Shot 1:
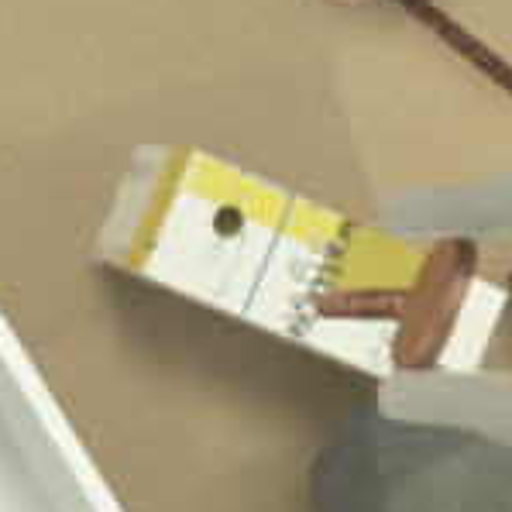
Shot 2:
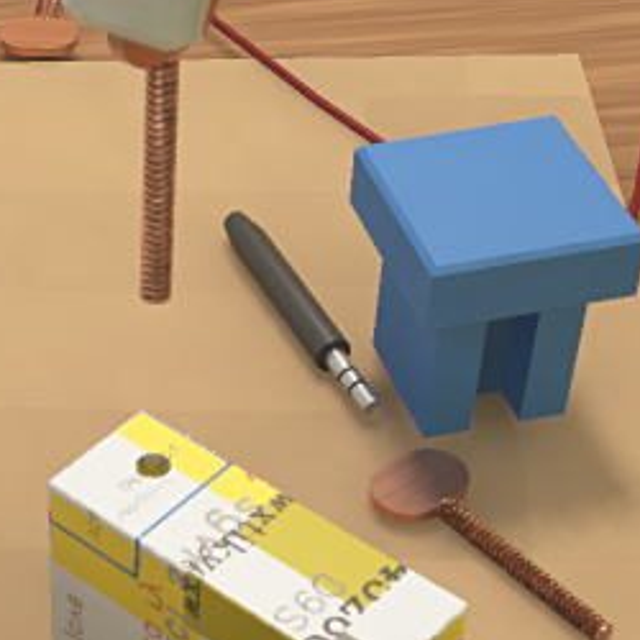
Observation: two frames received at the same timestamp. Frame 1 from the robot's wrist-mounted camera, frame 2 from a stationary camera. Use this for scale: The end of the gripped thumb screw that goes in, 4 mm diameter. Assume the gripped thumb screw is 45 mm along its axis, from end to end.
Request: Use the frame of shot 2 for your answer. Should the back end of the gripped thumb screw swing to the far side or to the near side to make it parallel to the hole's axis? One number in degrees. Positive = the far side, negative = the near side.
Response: -5.4
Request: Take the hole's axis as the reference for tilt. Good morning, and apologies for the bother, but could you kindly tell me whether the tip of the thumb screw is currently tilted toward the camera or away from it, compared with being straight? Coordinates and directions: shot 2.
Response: Toward
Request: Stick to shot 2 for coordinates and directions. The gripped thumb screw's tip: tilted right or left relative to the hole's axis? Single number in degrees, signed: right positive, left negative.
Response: -0.4
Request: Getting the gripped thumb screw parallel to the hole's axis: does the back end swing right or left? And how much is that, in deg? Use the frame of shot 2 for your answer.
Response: 0.4° left
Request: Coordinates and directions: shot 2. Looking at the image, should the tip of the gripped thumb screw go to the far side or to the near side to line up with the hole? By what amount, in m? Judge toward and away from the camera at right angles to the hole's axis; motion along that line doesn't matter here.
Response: 0.0090 m to the far side
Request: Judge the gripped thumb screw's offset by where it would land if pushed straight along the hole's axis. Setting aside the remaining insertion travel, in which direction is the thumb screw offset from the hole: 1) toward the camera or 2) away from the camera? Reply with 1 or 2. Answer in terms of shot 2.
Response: 1
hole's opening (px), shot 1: (228, 221)
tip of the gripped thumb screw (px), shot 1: (325, 304)
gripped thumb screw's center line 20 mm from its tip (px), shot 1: (377, 304)
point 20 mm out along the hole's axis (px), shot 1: (269, 230)
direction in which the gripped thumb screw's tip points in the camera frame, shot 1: [-0.31, -0.01, 0.95]
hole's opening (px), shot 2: (153, 465)
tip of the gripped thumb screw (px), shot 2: (155, 297)
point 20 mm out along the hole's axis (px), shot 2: (155, 356)
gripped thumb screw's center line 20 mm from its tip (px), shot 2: (159, 154)
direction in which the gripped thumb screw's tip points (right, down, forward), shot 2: [0.05, 0.80, 0.60]
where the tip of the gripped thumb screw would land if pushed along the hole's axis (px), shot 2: (151, 511)
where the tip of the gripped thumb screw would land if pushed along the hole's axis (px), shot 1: (243, 280)
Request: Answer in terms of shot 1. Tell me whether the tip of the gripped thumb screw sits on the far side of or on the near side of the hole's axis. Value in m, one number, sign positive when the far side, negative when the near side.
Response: 0.0044
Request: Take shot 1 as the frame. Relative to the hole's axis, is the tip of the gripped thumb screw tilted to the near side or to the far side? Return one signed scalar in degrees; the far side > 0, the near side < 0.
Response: 2.4
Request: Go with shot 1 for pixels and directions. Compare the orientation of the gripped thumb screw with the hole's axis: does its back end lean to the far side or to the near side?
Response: near side
